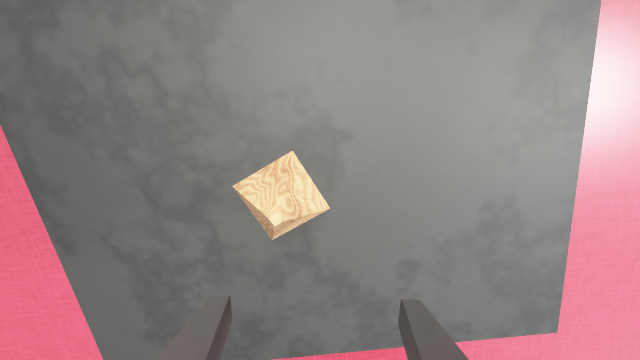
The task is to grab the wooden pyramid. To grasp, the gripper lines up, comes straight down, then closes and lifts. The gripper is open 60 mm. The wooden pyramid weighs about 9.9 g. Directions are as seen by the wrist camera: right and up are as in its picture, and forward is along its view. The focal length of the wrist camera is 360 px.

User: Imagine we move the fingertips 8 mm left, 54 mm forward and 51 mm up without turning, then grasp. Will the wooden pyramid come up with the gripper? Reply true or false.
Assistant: false

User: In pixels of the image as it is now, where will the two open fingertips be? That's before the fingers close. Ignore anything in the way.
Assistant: (241, 169) and (359, 172)
